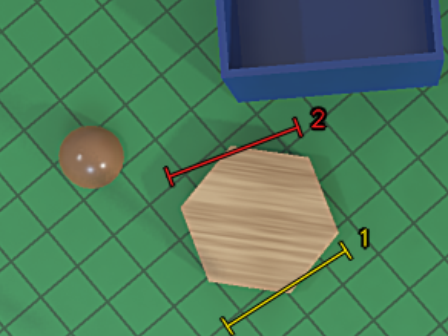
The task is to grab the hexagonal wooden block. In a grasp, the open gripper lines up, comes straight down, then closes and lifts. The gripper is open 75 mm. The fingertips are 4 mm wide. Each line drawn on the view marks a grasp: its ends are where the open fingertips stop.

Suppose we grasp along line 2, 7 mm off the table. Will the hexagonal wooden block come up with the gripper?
No
